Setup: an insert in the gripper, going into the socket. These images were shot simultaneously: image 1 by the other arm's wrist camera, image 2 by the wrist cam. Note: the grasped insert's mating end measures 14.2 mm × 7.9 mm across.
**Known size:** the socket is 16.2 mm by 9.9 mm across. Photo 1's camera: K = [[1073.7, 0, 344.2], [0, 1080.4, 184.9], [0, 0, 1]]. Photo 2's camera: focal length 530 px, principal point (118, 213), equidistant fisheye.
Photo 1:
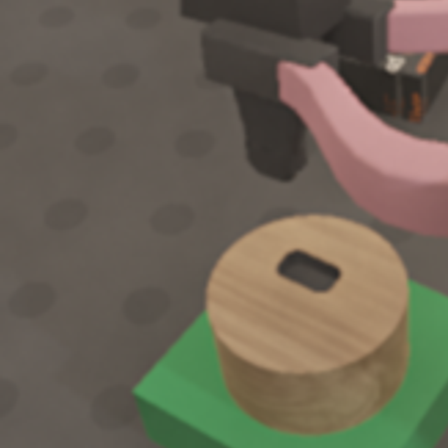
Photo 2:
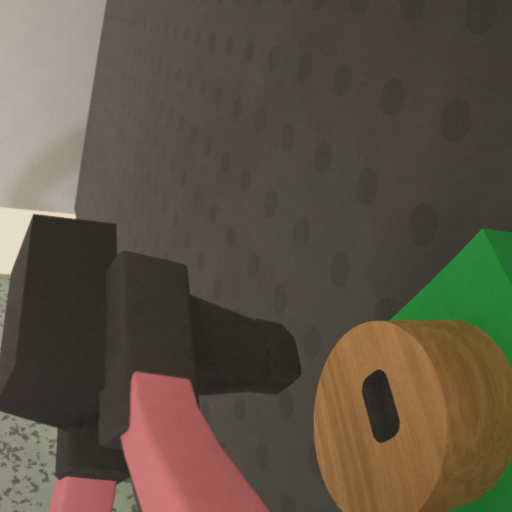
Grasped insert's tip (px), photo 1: (277, 172)
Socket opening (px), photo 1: (308, 271)
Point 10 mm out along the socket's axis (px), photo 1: (305, 243)
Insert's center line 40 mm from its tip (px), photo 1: (266, 18)
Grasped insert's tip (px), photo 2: (290, 360)
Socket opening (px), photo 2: (380, 406)
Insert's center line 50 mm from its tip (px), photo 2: (45, 318)
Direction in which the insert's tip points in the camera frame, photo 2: [0.93, 0.24, 0.27]
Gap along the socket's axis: 24.3 mm
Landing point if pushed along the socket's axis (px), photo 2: (381, 356)
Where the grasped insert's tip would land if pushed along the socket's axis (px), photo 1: (287, 242)
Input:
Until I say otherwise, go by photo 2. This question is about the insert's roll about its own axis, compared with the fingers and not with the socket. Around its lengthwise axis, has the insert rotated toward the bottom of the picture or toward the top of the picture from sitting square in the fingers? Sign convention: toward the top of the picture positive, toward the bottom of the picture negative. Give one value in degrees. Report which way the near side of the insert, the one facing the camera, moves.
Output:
2
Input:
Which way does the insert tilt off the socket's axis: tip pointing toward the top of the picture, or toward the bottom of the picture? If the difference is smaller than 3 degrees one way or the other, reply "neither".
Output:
Down
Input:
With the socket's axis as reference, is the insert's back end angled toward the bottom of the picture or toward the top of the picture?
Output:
Up
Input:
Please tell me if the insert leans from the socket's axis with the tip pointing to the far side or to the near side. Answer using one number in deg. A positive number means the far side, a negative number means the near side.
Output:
7
